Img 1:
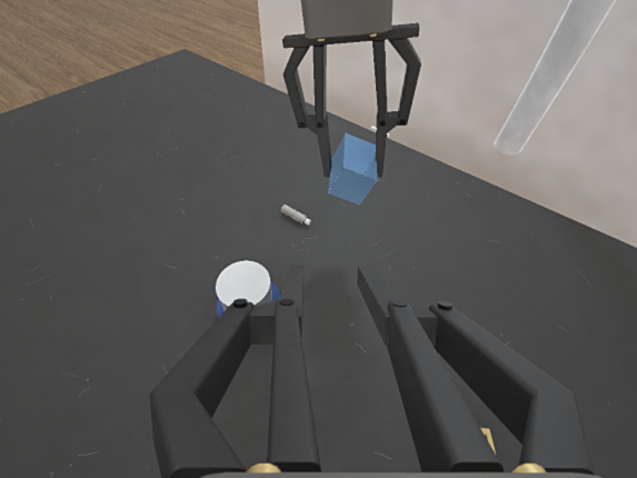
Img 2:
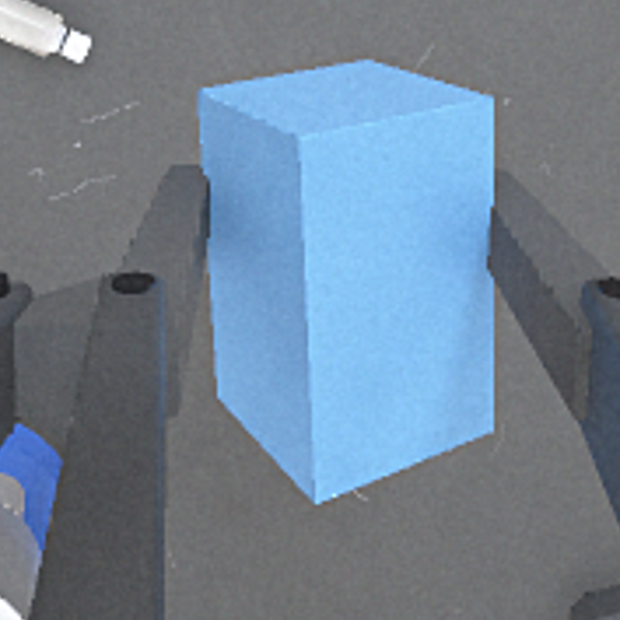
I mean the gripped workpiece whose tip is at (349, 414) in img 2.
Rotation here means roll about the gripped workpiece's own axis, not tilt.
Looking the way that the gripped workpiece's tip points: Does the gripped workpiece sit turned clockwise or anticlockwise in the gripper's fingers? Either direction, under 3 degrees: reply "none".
Anticlockwise
